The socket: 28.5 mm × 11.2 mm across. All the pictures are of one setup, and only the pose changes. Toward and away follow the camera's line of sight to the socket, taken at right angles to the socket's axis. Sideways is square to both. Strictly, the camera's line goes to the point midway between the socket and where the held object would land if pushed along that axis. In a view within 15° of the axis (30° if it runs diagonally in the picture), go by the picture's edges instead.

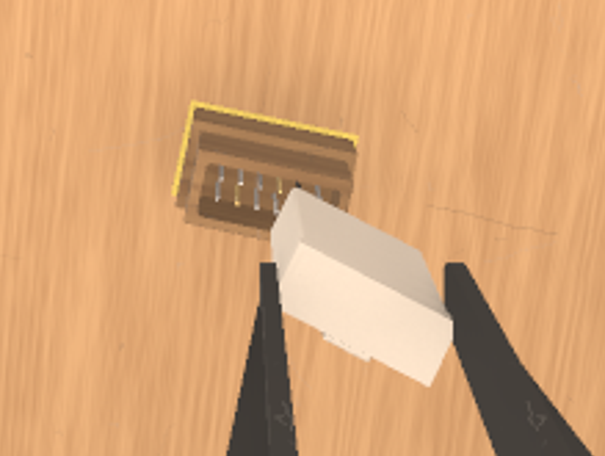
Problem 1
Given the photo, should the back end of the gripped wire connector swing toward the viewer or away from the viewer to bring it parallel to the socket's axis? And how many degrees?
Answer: Away, 1.2 deg

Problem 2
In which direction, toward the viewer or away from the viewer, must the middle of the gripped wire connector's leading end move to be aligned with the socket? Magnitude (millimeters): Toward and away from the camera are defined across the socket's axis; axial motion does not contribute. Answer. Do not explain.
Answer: Toward, 5.6 mm
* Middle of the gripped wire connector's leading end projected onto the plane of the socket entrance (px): [338, 218]
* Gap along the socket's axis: 10.1 mm

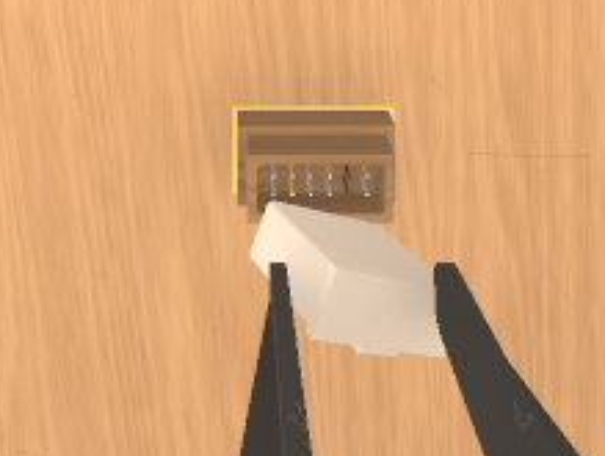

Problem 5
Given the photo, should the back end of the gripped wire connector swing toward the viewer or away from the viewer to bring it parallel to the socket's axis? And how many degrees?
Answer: Toward, 5.7 deg

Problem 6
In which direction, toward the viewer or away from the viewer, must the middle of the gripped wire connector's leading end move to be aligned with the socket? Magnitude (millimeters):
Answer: Away, 4.3 mm
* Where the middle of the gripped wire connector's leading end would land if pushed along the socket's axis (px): [304, 173]
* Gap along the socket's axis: 25.0 mm

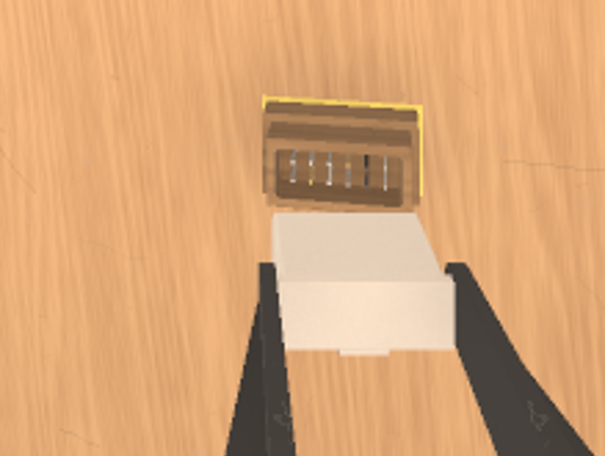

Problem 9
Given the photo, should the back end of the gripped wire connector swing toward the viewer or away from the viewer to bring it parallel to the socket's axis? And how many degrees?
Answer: Toward, 0.5 deg

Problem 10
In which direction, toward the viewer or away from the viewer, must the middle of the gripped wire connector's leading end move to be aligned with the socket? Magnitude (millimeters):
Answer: Toward, 0.5 mm
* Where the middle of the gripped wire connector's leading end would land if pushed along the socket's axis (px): [348, 181]
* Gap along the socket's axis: 25.6 mm

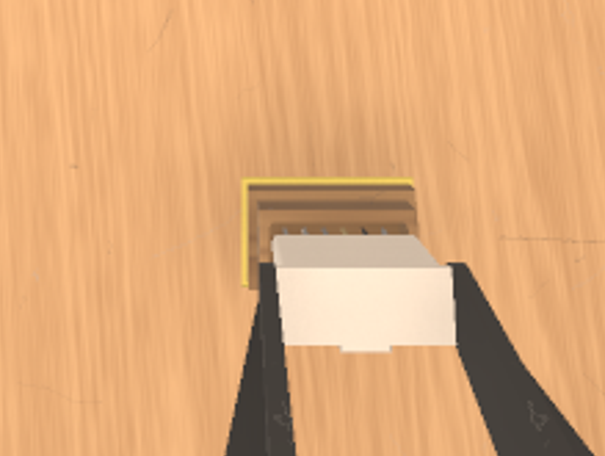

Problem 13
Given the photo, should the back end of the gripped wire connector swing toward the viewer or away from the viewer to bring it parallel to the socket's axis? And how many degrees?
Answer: 0.0 deg

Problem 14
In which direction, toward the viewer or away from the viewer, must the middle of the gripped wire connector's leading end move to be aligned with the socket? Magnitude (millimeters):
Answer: 0.0 mm
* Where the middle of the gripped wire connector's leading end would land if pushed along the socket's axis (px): [339, 252]
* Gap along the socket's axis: 9.2 mm

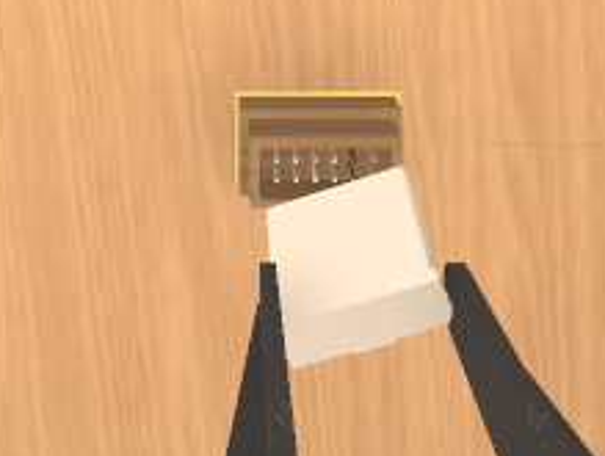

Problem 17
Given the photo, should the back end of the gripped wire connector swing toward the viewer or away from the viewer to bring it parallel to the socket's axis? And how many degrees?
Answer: Toward, 23.9 deg

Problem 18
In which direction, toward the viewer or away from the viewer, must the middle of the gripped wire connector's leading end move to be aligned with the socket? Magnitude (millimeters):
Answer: Away, 1.6 mm
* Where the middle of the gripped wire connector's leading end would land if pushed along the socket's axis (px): [330, 164]
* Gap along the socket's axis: 17.3 mm

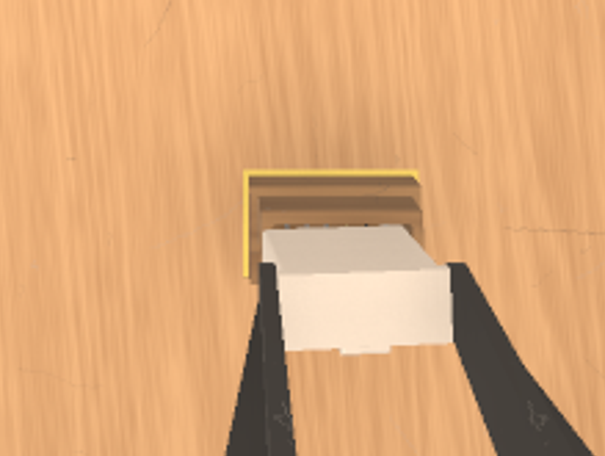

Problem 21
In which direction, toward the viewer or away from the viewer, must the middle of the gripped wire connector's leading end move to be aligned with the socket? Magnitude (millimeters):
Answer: Away, 1.9 mm
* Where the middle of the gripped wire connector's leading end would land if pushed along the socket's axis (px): [330, 247]
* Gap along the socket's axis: 5.3 mm

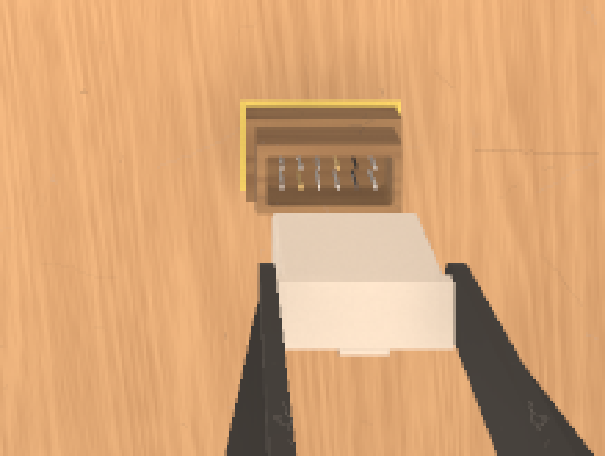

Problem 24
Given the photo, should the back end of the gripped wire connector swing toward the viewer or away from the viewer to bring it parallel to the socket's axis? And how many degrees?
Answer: 0.0 deg

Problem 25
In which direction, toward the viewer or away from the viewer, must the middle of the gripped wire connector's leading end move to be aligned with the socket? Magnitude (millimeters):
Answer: 0.0 mm
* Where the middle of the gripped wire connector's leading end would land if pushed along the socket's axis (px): [329, 180]
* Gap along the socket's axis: 24.5 mm

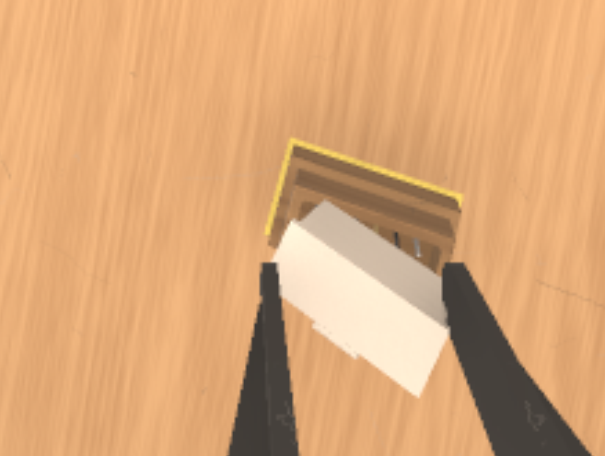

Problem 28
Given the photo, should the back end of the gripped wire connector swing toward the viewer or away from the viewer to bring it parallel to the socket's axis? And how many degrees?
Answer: Away, 9.3 deg

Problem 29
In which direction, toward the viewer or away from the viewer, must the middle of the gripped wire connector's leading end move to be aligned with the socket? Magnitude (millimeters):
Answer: Toward, 0.8 mm
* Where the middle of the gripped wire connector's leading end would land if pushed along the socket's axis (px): [374, 255]
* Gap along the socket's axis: 5.2 mm
